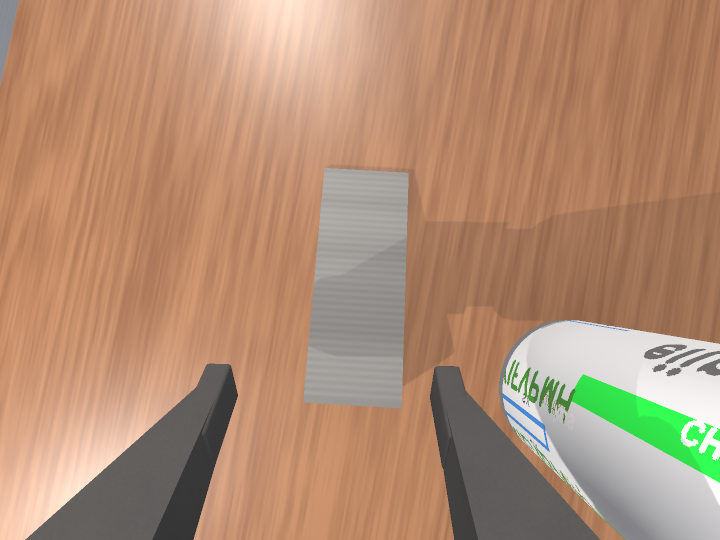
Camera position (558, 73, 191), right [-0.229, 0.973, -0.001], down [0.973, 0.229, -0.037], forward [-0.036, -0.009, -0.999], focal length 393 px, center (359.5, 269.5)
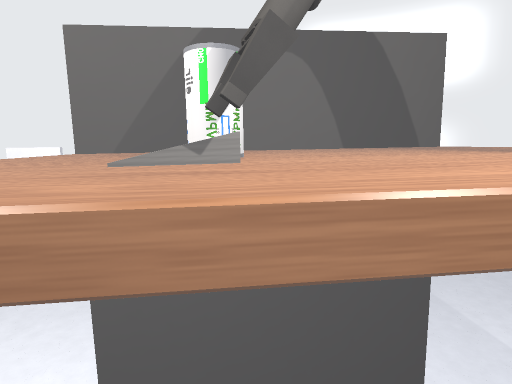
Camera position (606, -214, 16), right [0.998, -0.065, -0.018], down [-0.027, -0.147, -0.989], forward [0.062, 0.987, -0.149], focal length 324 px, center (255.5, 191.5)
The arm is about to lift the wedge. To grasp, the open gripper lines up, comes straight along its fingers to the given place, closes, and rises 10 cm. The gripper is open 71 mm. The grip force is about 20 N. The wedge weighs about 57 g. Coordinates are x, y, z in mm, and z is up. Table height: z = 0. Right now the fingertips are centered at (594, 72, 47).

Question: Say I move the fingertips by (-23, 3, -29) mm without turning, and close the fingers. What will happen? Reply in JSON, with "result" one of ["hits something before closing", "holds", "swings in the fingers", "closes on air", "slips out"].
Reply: {"result": "holds"}
